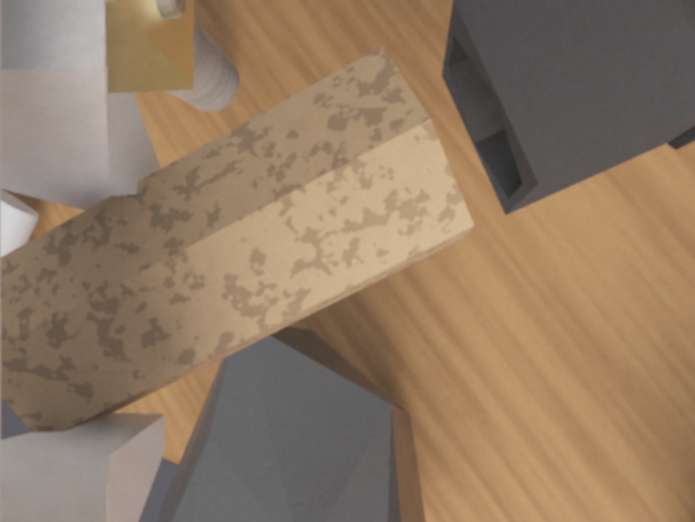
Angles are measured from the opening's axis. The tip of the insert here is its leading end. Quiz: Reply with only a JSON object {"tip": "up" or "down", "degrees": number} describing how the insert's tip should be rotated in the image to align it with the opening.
{"tip": "down", "degrees": 2}
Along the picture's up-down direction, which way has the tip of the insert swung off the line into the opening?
Upward
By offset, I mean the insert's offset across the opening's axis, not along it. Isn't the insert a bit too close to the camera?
Yes
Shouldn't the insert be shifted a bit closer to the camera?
No
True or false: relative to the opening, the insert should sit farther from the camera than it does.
True
